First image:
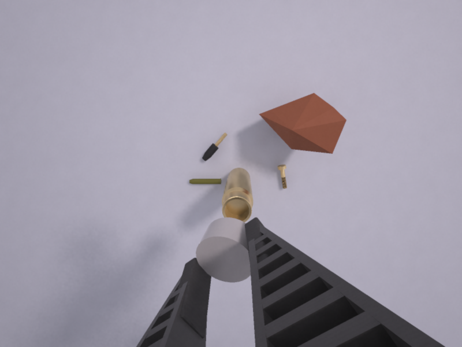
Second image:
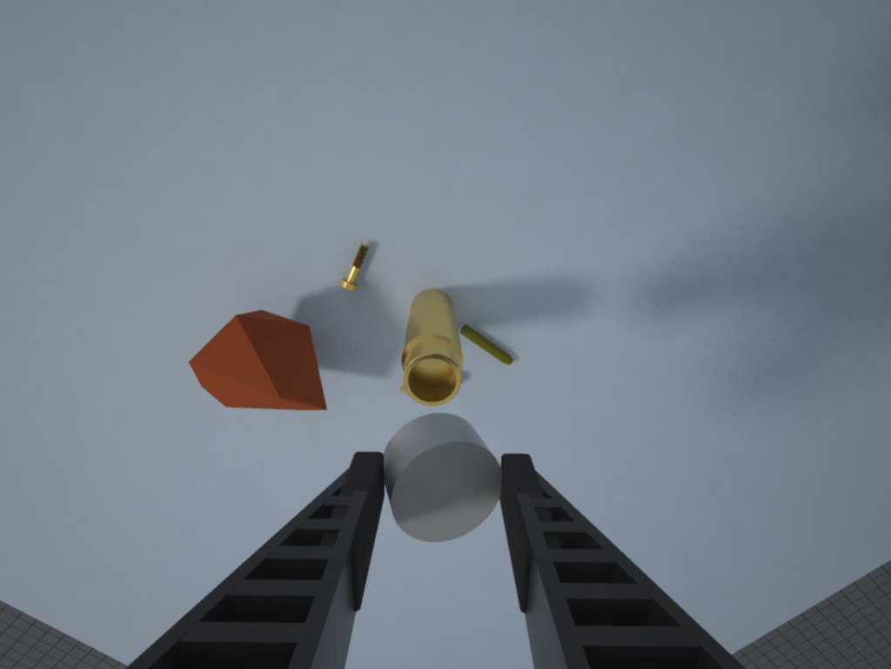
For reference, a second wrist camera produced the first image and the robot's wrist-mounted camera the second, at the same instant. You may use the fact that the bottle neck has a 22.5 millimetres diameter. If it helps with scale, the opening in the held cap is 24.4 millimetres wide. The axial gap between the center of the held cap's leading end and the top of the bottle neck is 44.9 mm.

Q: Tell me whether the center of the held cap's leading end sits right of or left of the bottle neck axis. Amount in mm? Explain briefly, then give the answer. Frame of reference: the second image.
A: Leading end at (432, 459), bottle neck at (432, 380)
Gap along the axis ≈ 44.9 mm
Pushed straight on, it lands at (432, 387)
Its miss has a component of 0.6 px right
Scale that way ≈ 2.61 px/mm
Offset = 0.6 / 2.61 = 0.2 mm
Answer: Right, 0.2 mm
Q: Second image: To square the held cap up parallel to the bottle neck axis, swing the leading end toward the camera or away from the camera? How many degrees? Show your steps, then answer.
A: Leading end at (432, 459)
10 mm back along its center line: (442, 480)
If it were straight, that would be at (432, 482)
The difference has a component of 1.2 px toward the camera
At about 3.14 px/mm, that's 1.2 / 3.14 = 0.4 mm
Its back end leans asin(0.4 / 10) = 2° that way, so its leading end points away from the camera
Answer: Toward, 2°
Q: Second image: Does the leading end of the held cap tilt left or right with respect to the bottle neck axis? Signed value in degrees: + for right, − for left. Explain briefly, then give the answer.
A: Leading end at (432, 459)
10 mm back along its center line: (442, 480)
If it were straight, that would be at (432, 482)
The difference has a component of 10.0 px right
At about 3.8 px/mm, that's 10.0 / 3.8 = 2.6 mm
Its back end leans asin(2.6 / 10) = 15° that way, so its leading end points left
Answer: -15
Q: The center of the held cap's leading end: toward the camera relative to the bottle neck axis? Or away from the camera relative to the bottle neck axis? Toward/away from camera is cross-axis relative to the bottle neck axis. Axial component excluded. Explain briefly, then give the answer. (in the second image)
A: The second image: leading end at (432, 459), bottle neck at (432, 380)
The first image: leading end at (231, 239), bottle neck at (236, 210)
Let g be the gap along the axis, d the offset away from the second image's camera, and s the offset to the right in the second image
s ≈ 0.2 mm
In the second image it looks 22.2 mm out along the axis: 0.44 g + 0.9 d = 22.2
In the first image it looks 15.7 mm out along the axis: 0.39 g - 0.71 d + 0.59 s = 15.7
Solving: g = 44.9 mm, d = 2.7 mm
Answer: Away
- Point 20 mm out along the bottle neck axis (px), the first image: (236, 222)
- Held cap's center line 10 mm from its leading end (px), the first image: (226, 252)
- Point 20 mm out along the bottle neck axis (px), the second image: (432, 406)
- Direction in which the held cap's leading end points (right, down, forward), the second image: [-0.29, -0.29, 0.91]
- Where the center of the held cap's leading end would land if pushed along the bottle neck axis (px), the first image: (234, 208)
